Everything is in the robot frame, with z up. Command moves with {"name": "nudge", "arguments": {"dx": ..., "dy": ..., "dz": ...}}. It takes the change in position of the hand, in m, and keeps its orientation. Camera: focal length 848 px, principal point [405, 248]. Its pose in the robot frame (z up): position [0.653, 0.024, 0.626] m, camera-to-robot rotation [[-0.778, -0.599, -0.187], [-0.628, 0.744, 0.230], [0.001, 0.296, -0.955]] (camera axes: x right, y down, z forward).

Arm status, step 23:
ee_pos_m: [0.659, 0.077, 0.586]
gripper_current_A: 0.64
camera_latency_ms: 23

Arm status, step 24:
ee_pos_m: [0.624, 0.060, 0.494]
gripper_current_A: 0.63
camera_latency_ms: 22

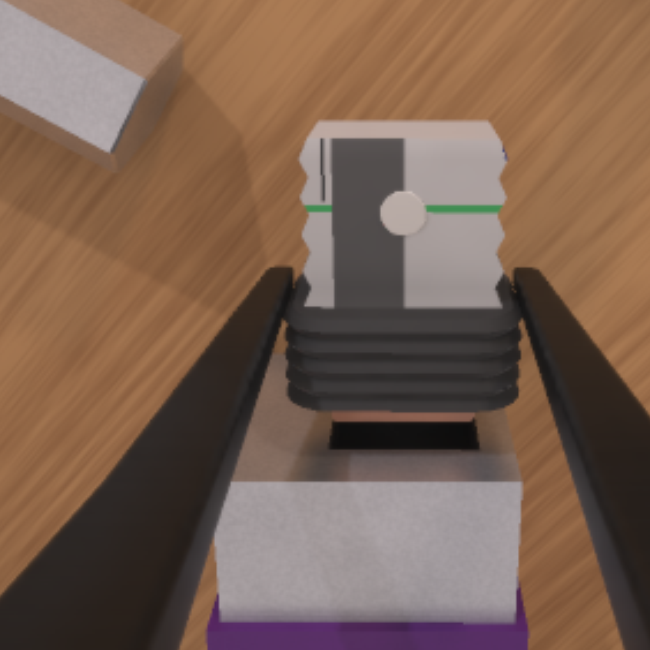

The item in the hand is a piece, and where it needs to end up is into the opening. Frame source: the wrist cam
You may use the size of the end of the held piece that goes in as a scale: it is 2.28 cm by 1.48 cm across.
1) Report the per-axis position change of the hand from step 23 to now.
[-0.035, -0.017, -0.092]
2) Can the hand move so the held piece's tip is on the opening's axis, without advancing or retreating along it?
{"name": "nudge", "arguments": {"dx": 0.000, "dy": 0.000, "dz": 0.000}}
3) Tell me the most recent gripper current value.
0.63 A
